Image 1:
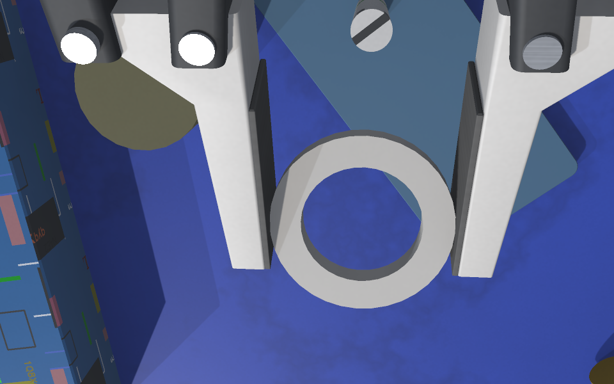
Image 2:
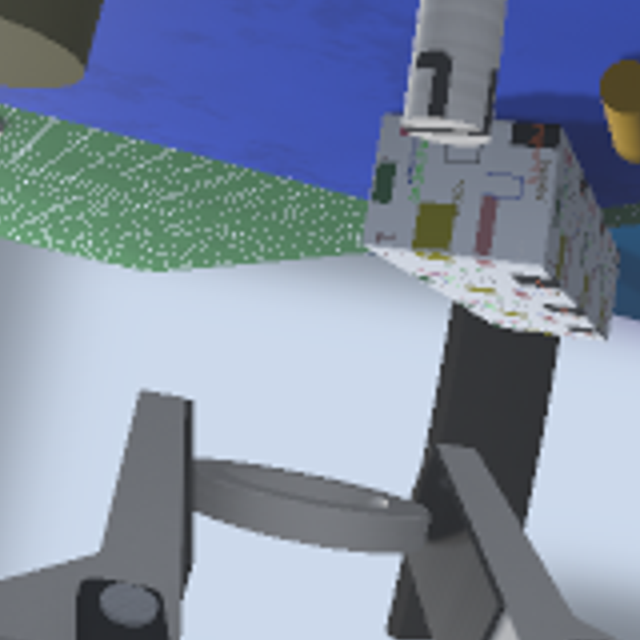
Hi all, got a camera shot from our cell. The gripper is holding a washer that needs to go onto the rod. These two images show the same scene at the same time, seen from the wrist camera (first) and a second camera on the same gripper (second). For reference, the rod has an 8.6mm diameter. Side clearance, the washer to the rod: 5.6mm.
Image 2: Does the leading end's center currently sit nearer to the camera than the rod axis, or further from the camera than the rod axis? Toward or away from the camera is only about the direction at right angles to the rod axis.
Further
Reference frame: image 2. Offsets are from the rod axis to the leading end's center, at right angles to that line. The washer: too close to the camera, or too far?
Too far
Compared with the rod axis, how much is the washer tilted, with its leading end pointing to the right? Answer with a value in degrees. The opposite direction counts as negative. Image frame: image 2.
1
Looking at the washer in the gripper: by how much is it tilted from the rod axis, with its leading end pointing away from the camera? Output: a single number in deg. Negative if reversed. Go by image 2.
-1
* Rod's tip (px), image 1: x=371, y=30
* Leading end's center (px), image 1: x=361, y=216
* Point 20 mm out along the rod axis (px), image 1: x=371, y=41
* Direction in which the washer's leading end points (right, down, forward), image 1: [0.10, -0.32, 0.94]
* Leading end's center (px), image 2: x=307, y=486
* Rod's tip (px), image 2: x=446, y=132
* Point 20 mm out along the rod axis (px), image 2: x=412, y=339
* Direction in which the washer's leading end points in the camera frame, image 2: [0.21, -0.97, 0.13]
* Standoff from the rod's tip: 37.7 mm
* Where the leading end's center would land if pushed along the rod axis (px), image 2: x=365, y=177
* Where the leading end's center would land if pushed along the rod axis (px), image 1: x=363, y=156
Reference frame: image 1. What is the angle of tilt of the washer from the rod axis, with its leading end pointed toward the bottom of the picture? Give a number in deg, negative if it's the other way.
-1
